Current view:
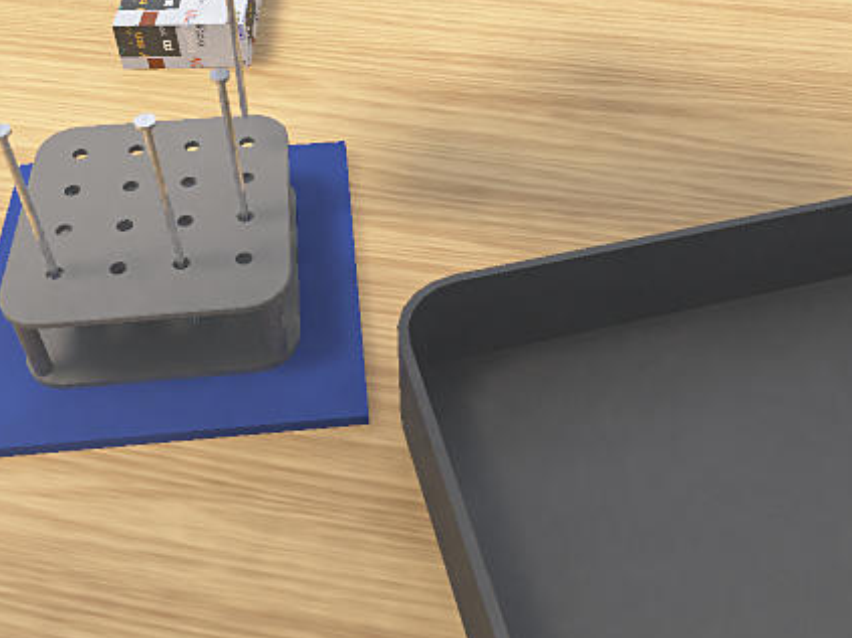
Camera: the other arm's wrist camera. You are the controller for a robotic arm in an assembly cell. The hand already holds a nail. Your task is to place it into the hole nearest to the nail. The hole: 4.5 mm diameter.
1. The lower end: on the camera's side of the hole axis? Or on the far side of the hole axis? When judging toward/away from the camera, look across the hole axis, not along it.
Camera's side

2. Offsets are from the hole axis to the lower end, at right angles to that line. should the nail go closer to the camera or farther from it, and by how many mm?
farther from the camera, 2.5 mm

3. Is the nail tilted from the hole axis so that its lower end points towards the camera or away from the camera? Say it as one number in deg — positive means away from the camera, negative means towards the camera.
1

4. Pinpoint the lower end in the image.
[245, 121]

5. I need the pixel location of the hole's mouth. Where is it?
[247, 142]

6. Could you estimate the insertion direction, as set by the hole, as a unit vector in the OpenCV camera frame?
[0.01, 0.70, 0.72]

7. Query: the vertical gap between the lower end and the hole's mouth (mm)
9.4 mm

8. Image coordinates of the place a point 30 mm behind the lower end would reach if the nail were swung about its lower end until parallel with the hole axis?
[230, 29]

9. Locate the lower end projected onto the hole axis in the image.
[242, 116]

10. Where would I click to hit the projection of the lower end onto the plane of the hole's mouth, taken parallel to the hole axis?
[250, 147]
